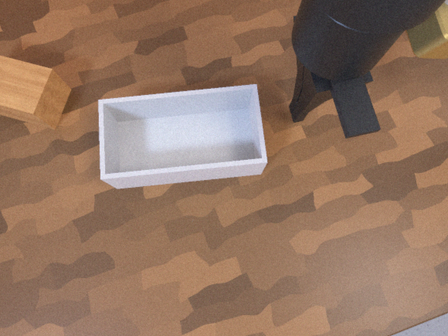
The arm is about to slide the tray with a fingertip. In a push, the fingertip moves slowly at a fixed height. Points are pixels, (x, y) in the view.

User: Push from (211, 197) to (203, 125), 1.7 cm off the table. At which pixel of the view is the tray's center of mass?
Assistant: (184, 140)

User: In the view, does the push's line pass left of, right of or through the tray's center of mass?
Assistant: Right of it

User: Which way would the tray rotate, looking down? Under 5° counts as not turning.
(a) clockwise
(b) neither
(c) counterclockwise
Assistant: c
